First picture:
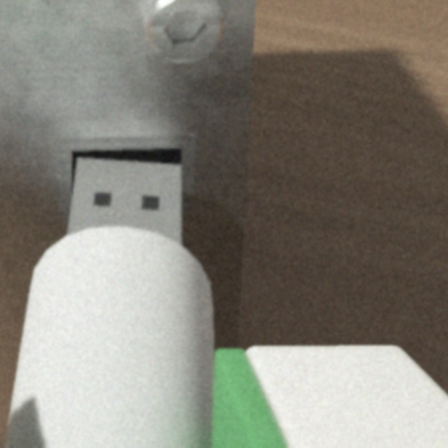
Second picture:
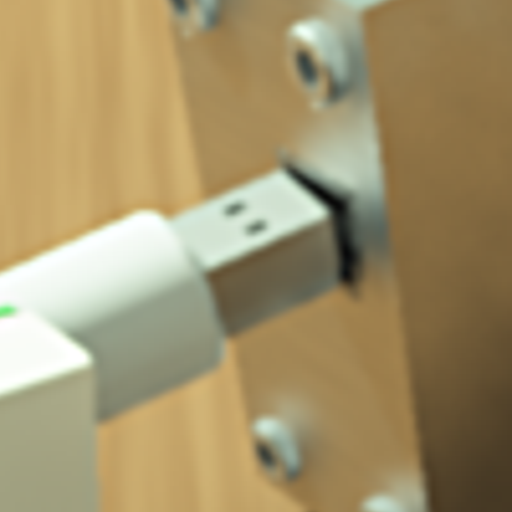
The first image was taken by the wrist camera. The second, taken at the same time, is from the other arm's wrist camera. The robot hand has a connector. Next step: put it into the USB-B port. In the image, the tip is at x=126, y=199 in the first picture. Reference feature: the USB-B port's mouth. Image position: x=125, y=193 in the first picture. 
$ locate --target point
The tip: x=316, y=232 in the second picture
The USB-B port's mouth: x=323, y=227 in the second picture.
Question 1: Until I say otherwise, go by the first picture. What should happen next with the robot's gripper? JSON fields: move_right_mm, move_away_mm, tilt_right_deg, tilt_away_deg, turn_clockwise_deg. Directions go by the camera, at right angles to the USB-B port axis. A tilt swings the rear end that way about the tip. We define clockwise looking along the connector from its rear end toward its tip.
{"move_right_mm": 0.0, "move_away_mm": 0.0, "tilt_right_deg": 9, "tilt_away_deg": -2, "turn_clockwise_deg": -2}
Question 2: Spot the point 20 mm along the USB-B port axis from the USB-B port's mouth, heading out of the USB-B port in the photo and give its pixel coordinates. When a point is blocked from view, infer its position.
x=157, y=347
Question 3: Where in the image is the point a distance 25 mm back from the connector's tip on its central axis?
x=112, y=426
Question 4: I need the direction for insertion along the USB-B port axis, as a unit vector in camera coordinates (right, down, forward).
[-0.01, -0.36, 0.93]
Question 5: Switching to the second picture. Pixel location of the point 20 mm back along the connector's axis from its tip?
x=99, y=330
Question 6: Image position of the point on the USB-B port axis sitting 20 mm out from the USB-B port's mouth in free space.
x=119, y=324
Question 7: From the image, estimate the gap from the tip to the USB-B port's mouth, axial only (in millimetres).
1 mm
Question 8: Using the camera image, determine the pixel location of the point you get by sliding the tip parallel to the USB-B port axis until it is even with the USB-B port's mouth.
x=323, y=228
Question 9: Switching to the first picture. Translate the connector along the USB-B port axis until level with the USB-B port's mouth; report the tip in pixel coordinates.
x=125, y=194
